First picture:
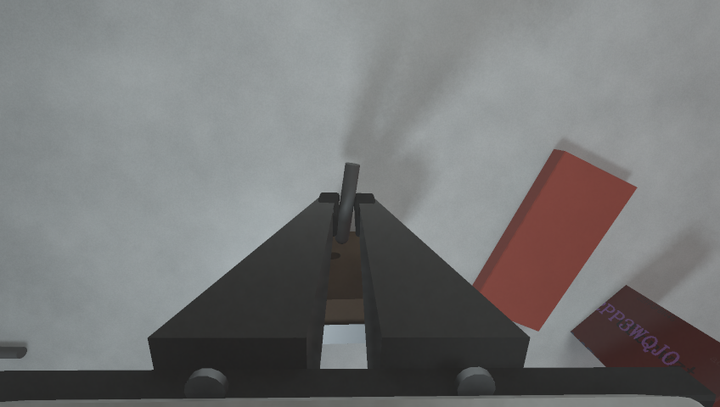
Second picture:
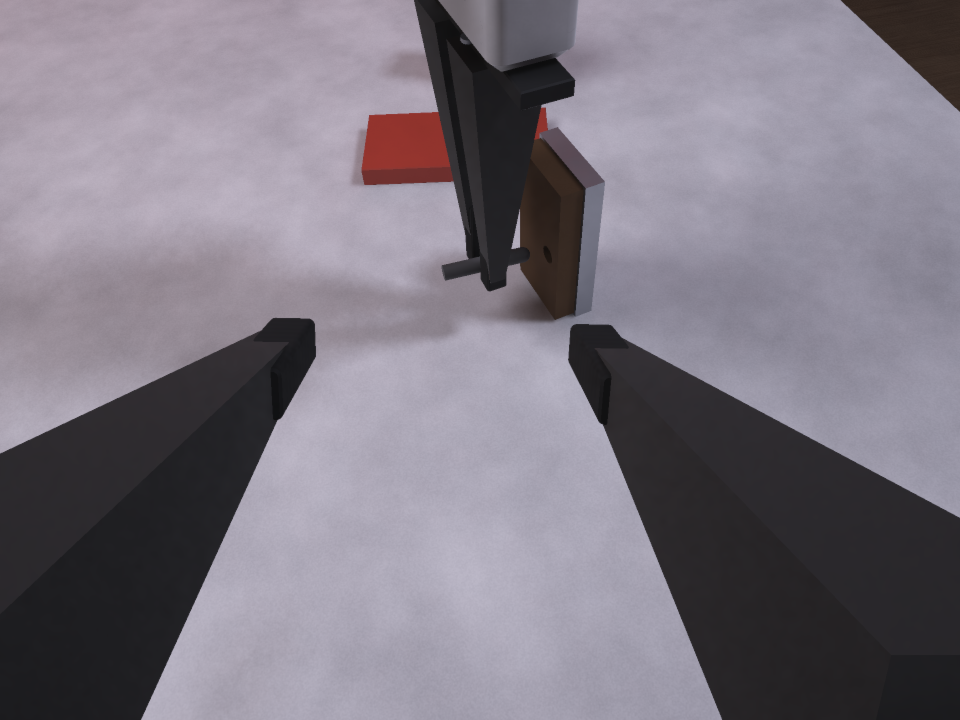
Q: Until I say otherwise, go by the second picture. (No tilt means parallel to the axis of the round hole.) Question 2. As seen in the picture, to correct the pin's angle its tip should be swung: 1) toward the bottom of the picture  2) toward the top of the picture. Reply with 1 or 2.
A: 2
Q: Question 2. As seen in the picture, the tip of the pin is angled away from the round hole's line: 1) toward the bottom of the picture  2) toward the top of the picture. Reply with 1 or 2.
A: 1
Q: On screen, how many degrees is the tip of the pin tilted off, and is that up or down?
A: 7°, down
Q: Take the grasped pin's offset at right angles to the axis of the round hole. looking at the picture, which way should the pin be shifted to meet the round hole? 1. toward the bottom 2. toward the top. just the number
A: 1
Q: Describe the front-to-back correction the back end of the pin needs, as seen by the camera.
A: Leaning toward the camera
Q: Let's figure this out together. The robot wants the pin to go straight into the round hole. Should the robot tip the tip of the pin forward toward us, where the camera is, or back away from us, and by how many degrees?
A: Back away from us, 5 degrees.
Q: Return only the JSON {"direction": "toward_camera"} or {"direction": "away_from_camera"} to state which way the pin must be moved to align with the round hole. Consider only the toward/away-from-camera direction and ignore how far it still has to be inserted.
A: {"direction": "toward_camera"}
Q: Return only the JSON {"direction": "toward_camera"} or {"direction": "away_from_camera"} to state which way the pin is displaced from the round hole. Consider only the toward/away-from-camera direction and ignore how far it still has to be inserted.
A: {"direction": "away_from_camera"}
